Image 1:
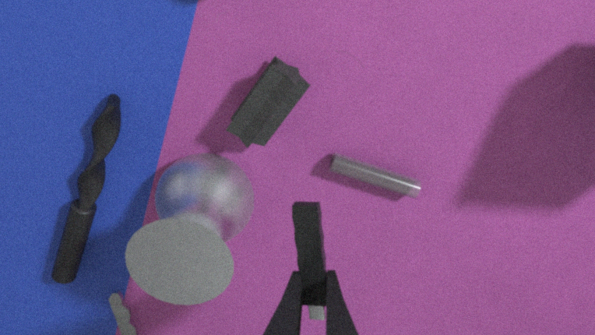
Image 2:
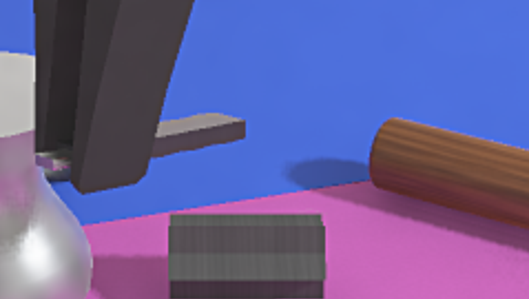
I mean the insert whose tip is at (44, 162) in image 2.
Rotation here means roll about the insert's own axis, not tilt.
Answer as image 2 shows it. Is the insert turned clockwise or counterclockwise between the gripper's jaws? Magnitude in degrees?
Counterclockwise, 13°

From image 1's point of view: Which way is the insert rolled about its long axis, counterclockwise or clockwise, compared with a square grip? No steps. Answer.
Clockwise
